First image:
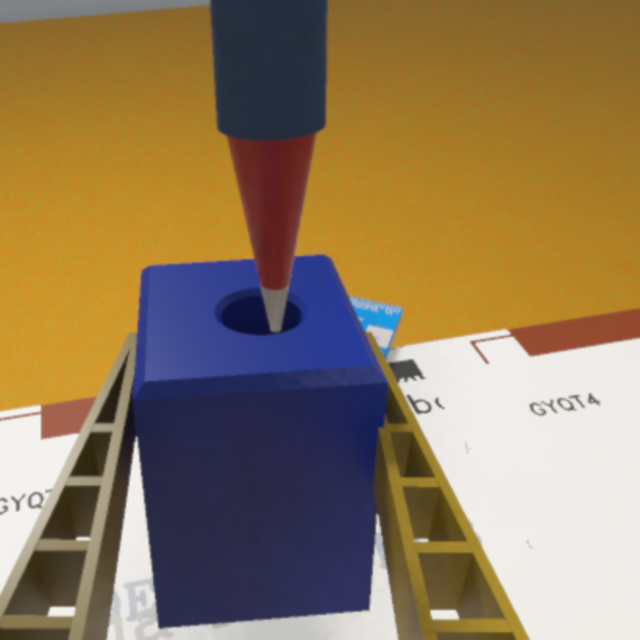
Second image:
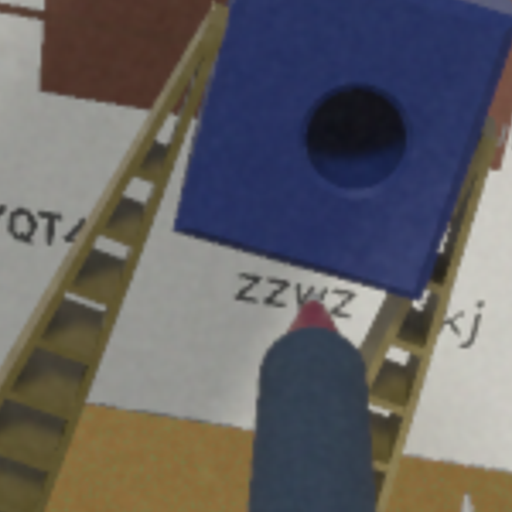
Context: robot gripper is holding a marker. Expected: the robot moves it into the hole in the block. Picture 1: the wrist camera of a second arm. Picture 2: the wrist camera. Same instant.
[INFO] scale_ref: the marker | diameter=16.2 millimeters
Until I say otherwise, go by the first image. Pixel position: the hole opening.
(261, 310)
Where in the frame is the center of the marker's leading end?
(275, 329)
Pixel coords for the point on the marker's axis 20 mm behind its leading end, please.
(273, 220)
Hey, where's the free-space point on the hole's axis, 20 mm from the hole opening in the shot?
(259, 220)
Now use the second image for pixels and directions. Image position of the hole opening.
(356, 142)
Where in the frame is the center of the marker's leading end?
(313, 296)
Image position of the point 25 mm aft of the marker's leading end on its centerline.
(313, 351)
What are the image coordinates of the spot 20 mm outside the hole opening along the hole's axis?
(360, 177)
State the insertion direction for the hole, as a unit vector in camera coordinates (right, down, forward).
[0.01, -0.51, 0.86]
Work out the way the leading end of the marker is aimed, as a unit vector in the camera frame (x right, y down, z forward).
[0.02, -0.50, 0.87]
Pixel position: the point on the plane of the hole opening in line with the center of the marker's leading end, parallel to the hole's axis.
(313, 275)
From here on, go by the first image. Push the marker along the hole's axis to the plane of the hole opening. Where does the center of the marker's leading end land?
(276, 379)
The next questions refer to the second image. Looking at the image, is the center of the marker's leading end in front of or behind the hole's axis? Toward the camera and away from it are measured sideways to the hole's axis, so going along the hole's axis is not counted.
Behind
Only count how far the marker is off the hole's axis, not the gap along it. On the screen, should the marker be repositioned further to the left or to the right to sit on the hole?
It should be repositioned further to the right.
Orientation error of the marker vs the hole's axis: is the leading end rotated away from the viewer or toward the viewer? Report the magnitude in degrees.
1° away
